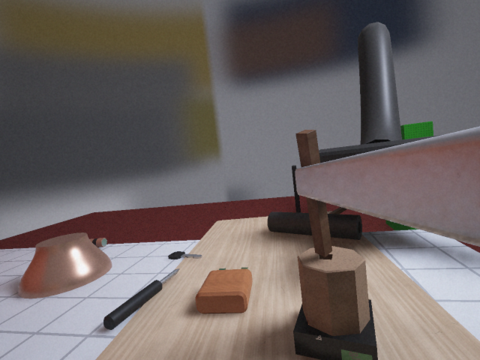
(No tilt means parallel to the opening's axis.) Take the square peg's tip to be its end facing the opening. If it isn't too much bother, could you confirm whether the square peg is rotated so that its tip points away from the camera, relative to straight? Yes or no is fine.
Yes
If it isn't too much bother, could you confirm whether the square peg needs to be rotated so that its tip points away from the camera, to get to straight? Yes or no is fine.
No
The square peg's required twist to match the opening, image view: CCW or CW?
CCW
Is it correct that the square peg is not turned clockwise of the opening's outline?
No
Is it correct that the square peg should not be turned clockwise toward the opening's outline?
Yes
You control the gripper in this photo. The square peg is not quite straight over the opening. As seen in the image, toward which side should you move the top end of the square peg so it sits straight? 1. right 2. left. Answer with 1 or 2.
1
